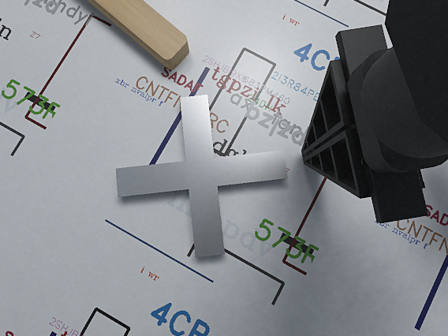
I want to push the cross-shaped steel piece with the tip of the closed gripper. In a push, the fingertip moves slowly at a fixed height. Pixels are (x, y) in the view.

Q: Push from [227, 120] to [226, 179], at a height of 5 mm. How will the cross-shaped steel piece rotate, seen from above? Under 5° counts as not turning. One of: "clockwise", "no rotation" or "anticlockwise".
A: clockwise
